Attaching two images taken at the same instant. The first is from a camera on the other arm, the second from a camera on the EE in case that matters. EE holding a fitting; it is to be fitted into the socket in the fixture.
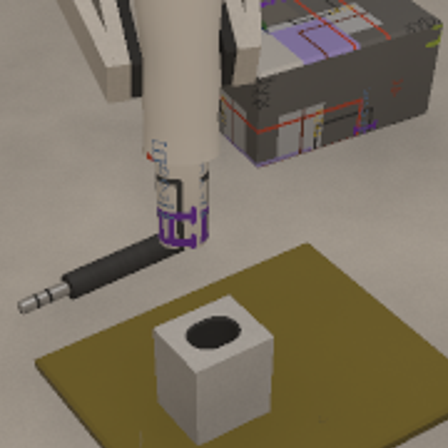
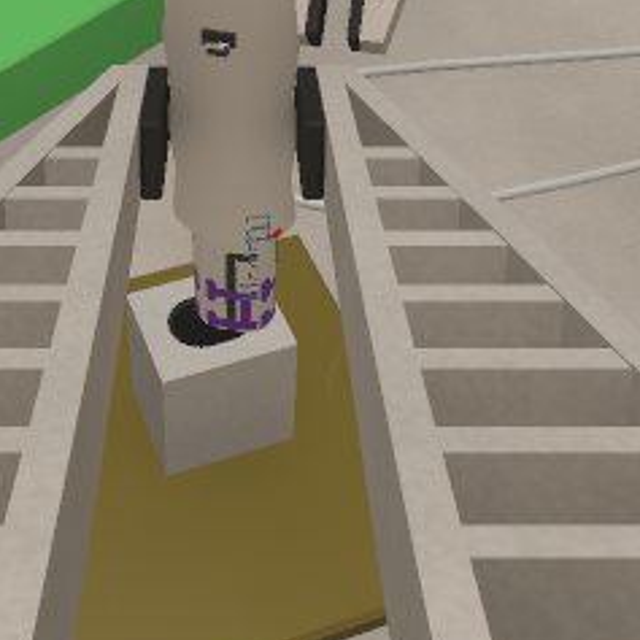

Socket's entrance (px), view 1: x=213, y=332
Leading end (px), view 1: x=183, y=238
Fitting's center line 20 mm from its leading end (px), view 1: x=181, y=139
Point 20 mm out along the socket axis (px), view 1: x=213, y=247
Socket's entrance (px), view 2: x=210, y=318
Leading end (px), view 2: x=235, y=308
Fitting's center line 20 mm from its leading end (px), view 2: x=233, y=197
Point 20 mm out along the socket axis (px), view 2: x=209, y=215
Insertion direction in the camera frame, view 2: [0.00, 0.76, 0.65]
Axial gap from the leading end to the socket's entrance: 14.9 mm
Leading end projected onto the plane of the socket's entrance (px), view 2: x=235, y=384
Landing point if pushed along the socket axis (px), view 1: x=185, y=301
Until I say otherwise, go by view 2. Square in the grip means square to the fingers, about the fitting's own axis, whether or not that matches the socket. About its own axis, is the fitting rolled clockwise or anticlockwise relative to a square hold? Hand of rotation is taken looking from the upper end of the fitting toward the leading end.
Clockwise
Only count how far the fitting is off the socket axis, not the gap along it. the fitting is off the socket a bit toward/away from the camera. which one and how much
toward, 11.3 mm
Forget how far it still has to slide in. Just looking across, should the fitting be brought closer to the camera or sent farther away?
farther away
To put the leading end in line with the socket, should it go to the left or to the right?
Left
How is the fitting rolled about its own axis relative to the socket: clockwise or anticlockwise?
Clockwise
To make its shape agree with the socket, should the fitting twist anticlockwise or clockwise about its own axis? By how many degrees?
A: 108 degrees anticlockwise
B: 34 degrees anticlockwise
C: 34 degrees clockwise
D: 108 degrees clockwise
B
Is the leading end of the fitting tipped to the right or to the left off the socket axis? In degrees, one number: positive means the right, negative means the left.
1
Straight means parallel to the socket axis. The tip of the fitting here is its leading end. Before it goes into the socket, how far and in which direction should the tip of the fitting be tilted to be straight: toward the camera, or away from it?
2° toward the camera
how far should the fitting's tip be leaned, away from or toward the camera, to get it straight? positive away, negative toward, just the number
-2°
